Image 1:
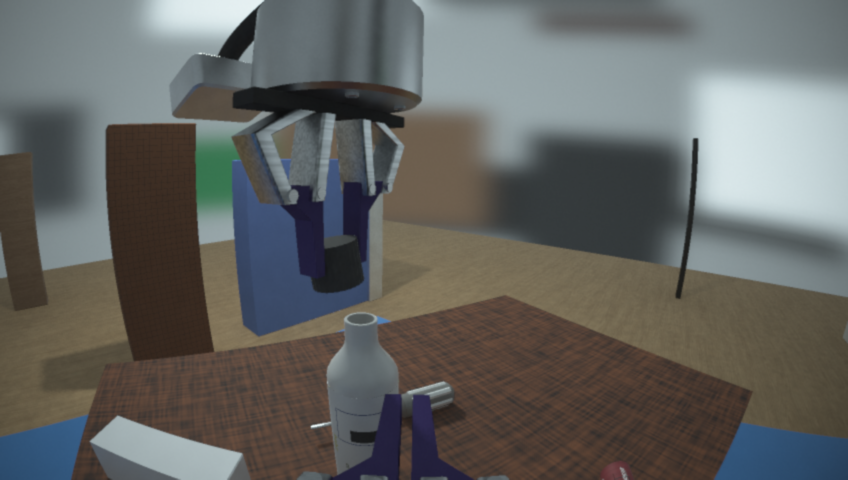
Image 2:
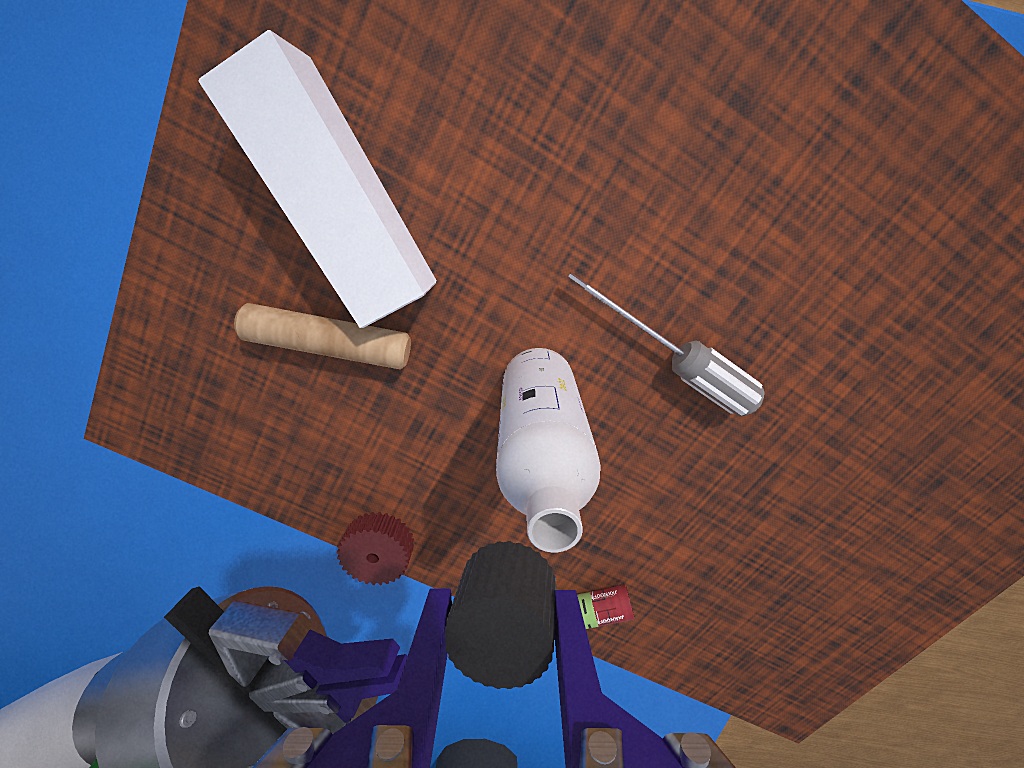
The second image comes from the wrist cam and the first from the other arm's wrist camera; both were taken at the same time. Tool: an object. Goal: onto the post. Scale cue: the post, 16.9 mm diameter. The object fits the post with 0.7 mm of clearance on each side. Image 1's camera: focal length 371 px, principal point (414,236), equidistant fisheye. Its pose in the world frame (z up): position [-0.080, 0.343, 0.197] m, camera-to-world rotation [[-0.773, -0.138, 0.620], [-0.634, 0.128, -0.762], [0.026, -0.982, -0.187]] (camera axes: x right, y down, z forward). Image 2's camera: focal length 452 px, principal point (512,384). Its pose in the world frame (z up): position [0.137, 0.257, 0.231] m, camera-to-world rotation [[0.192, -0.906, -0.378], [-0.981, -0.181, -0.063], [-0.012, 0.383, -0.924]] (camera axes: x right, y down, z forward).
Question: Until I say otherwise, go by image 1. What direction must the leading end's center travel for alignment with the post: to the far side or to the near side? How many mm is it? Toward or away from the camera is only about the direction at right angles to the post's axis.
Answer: far side, 9.1 mm

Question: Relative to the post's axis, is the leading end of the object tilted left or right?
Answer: right

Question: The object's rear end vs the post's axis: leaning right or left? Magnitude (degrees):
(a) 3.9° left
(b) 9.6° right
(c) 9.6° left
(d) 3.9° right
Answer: c
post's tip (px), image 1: (360,318)
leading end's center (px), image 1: (338,283)
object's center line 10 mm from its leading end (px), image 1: (334,262)
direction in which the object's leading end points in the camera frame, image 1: [0.14, 0.97, 0.22]
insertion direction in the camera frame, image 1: [-0.03, 0.98, 0.19]
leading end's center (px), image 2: (509,582)
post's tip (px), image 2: (554,531)
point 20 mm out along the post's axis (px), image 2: (560,583)
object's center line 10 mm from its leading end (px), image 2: (503,611)
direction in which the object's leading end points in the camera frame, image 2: [0.12, -0.26, 0.96]
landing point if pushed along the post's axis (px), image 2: (510,525)
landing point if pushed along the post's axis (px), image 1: (340,326)

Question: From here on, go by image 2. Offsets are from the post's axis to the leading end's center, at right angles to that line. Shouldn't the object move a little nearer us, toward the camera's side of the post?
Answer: No

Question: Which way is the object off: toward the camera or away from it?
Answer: Toward the camera, 3.1 mm.

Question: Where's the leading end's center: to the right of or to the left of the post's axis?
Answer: left

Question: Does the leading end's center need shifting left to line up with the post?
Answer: no

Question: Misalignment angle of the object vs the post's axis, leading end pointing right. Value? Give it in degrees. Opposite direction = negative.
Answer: 6.0

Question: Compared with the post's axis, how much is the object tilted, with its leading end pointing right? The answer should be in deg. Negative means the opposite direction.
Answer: 6.0
